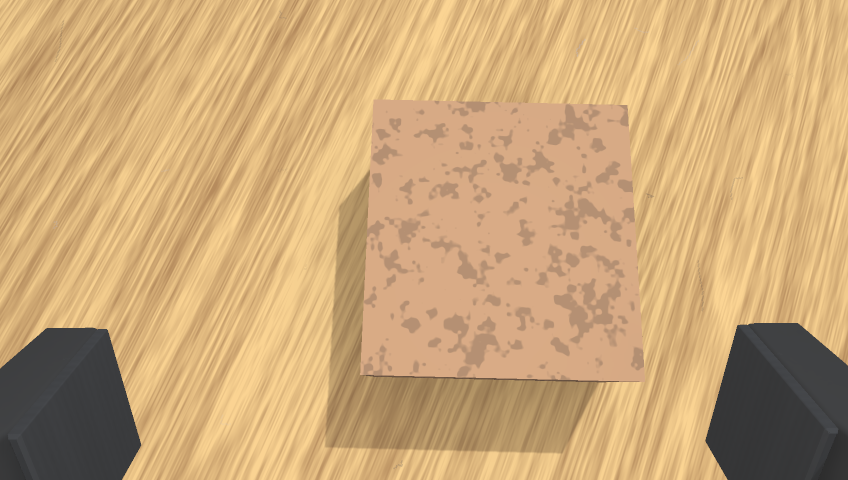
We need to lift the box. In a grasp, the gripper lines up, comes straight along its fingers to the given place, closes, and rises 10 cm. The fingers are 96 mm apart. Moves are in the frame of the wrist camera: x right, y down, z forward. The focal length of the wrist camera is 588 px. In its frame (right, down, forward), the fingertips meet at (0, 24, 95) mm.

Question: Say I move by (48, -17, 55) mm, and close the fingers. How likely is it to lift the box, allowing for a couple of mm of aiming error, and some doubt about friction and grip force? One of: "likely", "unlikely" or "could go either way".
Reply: unlikely

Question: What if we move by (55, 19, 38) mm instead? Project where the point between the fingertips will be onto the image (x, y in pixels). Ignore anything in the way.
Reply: (667, 429)

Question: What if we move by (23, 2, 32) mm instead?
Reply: (529, 360)
